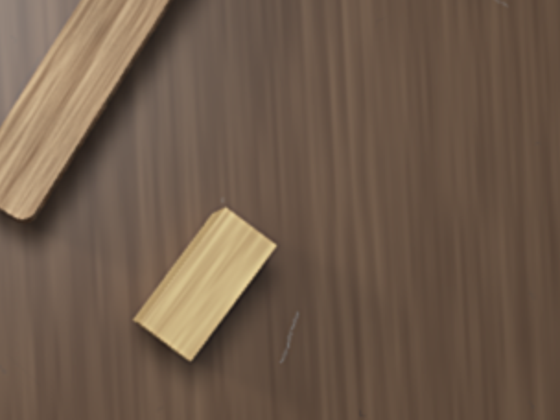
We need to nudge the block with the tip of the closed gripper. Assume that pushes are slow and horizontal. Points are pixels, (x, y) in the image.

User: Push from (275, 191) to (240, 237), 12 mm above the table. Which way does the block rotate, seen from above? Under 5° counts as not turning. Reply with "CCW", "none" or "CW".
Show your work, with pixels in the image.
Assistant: In the image, it goes mostly down.
The center of mass is at (202, 284).
The push's line passes through the center of mass.
Pushing down, through the center of mass, slides it with almost no turn.
Answer: none
